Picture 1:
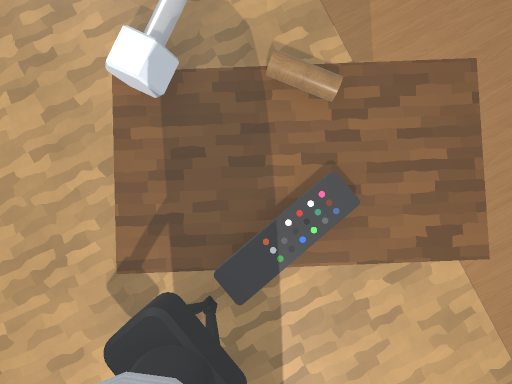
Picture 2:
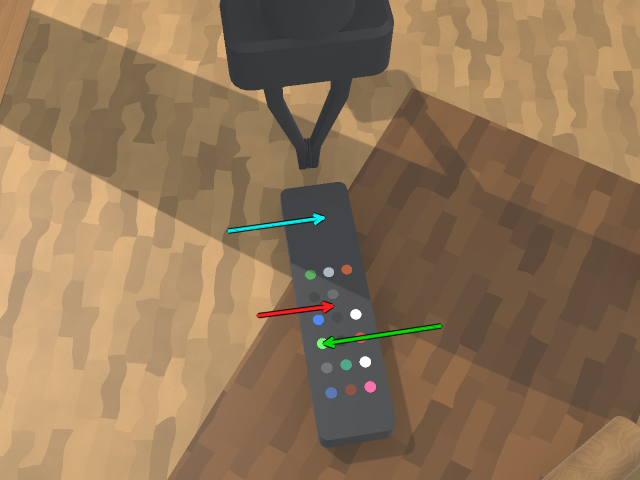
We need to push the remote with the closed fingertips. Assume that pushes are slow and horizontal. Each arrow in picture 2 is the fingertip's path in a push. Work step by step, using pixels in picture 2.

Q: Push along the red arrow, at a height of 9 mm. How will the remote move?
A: Center of mass: [333, 305]
Path: [258, 315] to [331, 306]
The line of the push goes through the center of mass.
That leaves almost no lever to turn it.
Answer: It slides along with almost no turn.
